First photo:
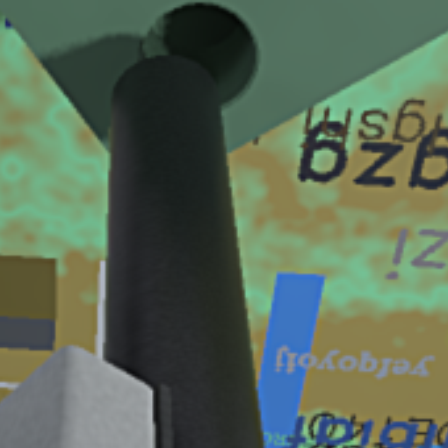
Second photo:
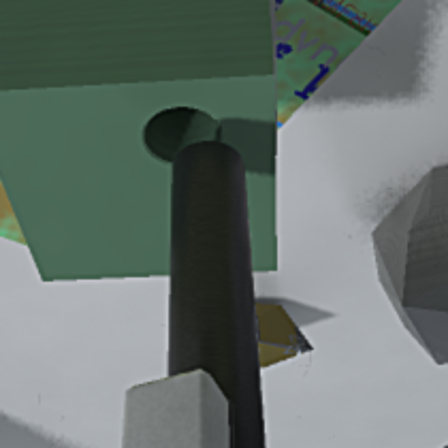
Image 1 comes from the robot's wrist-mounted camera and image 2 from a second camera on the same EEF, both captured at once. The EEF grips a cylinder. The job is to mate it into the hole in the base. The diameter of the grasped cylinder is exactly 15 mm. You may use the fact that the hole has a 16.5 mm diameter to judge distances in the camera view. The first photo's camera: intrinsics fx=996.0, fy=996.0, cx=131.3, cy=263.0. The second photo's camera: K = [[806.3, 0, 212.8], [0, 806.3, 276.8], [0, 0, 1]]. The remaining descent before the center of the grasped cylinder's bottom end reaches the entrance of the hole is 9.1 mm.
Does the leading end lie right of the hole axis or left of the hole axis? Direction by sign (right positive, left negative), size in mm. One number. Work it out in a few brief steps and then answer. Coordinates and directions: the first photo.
Leading end at (165, 103), hole at (198, 59)
Gap along the axis ≈ 9.1 mm
Pushed straight in, it lands at (165, 76)
Its miss has a component of 33.2 px left
Scale that way ≈ 6.95 px/mm
Offset = 33.2 / 6.95 = 4.8 mm
Final answer: -4.8

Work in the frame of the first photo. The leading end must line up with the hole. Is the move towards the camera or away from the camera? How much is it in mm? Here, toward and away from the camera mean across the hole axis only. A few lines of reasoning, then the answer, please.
The first photo: leading end at (165, 103), hole at (198, 59)
The second photo: leading end at (208, 169), hole at (183, 138)
Let g be the gap along the axis, d the offset away from the first photo's camera, and s the offset to the right in the first photo
s ≈ -4.8 mm
In the first photo it looks 5.6 mm out along the axis: 0.39 g + 0.92 d + 0.04 s = 5.6
In the second photo it looks 6.2 mm out along the axis: 0.69 g - 0.66 d - 0.29 s = 6.2
Solving: g = 9.2 mm, d = 2.4 mm
Final answer: towards, 2.4 mm

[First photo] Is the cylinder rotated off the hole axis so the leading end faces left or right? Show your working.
Leading end at (165, 103)
50 mm back along its center line: (178, 368)
If it were straight, that would be at (163, 331)
The difference has a component of 13.6 px right
At about 10.25 px/mm, that's 13.6 / 10.25 = 1.3 mm
Its rear end leans asin(1.3 / 50) = 1° that way, so its leading end points left
Final answer: left

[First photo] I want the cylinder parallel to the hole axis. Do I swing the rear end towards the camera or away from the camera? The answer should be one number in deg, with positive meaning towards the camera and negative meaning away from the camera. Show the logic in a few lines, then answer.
Leading end at (165, 103)
50 mm back along its center line: (178, 368)
If it were straight, that would be at (163, 331)
The difference has a component of 38.8 px away from the camera
At about 7.91 px/mm, that's 38.8 / 7.91 = 4.9 mm
Its rear end leans asin(4.9 / 50) = 6° that way, so its leading end points towards the camera
Final answer: +6

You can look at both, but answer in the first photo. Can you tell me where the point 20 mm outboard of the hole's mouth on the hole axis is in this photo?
(202, 123)

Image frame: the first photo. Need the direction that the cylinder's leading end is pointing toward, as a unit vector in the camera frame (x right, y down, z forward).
[0.00, -0.65, 0.76]

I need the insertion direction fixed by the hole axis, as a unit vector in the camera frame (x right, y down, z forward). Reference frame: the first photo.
[0.03, -0.57, 0.82]

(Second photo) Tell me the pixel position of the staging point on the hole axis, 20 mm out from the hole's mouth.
(181, 210)

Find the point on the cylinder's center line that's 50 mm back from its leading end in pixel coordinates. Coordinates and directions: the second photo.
(213, 371)

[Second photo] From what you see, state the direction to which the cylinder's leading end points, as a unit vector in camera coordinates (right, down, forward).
[-0.02, -0.74, 0.67]

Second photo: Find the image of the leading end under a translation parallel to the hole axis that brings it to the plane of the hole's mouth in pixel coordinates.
(208, 138)

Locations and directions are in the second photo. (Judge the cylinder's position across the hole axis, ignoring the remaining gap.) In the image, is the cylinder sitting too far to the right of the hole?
Yes
